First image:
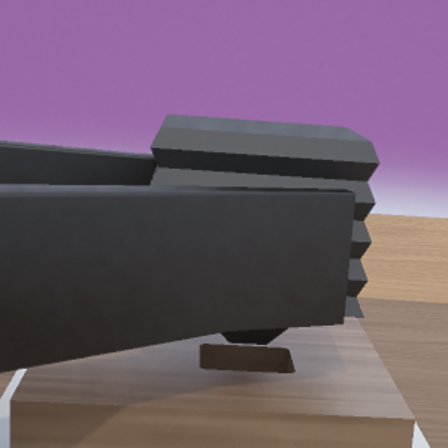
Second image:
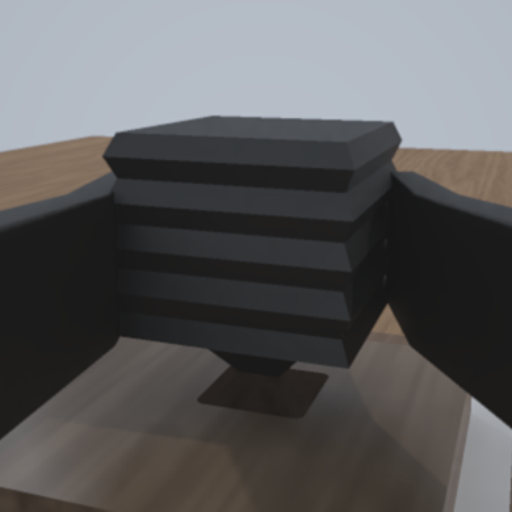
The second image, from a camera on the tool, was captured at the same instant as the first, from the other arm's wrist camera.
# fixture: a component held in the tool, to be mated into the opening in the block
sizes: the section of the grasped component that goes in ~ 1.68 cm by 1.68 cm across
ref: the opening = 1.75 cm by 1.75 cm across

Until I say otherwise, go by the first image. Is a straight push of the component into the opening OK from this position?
Yes. It's lined up and straight, so slide it straight in.
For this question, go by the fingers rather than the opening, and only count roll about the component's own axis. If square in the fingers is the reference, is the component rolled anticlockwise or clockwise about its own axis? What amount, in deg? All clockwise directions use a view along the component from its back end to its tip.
Clockwise, 19°
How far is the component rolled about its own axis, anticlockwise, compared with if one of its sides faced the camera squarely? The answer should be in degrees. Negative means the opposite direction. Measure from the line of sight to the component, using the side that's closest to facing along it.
3
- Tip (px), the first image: [247, 338]
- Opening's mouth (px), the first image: [245, 358]
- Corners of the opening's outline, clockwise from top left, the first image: [199, 343], [288, 347], [296, 373], [198, 369]
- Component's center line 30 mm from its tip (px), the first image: [258, 176]
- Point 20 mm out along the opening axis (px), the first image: [252, 252]
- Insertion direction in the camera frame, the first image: [-0.07, 0.96, 0.29]
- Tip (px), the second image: [265, 366]
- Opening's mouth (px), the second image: [265, 387]
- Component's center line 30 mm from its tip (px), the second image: [266, 182]
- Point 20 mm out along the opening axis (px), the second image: [265, 268]
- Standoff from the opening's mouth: 3.7 mm
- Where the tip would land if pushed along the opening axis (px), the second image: [265, 387]
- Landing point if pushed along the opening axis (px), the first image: [246, 358]
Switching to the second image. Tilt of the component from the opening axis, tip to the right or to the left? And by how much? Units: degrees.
0°
